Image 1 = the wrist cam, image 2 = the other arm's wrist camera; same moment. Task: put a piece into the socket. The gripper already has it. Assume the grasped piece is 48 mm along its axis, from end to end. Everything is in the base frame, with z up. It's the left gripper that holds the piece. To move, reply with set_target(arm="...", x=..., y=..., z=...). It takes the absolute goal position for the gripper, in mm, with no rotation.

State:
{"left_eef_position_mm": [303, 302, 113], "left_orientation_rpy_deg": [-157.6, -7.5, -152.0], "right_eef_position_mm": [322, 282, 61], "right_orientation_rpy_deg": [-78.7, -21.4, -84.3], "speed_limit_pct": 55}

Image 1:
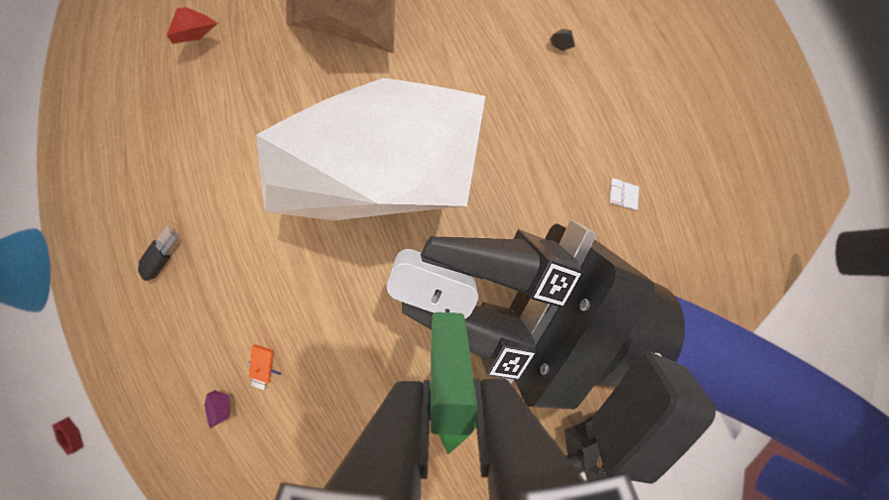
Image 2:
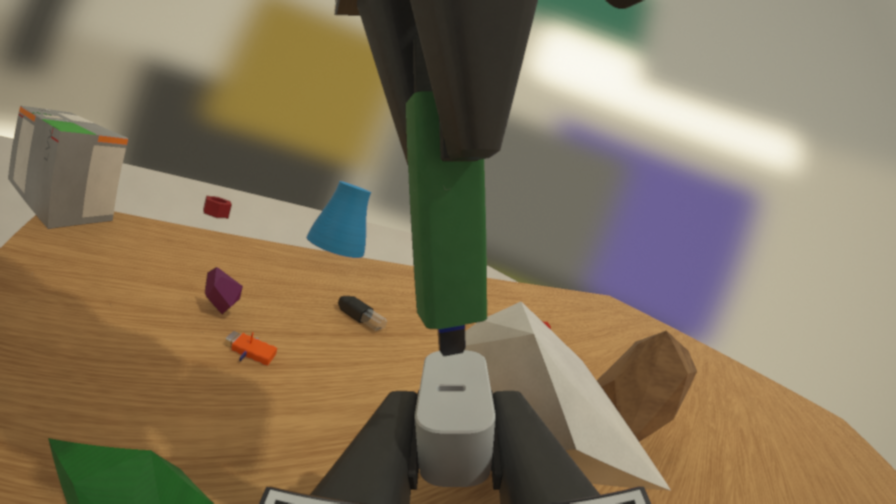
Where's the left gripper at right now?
[303, 302, 113]
